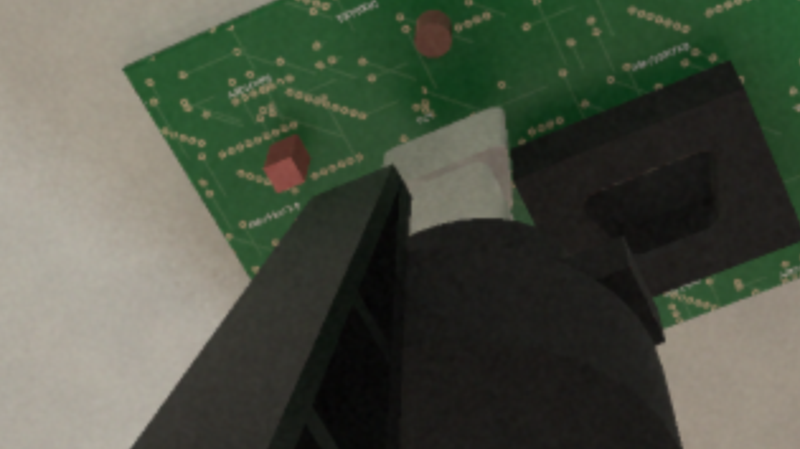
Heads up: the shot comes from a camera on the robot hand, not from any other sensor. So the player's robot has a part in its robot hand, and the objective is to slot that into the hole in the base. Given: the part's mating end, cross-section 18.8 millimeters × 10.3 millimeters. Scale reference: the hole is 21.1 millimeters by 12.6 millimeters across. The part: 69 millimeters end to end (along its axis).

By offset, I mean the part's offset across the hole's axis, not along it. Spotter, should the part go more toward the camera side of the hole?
No

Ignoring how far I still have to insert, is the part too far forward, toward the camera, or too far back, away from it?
It's too far forward.

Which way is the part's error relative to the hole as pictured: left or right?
Left

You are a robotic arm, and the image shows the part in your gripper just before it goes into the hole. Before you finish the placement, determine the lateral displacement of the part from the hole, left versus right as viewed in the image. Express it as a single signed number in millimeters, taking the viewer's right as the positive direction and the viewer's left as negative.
-29 mm

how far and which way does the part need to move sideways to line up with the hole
29 mm right
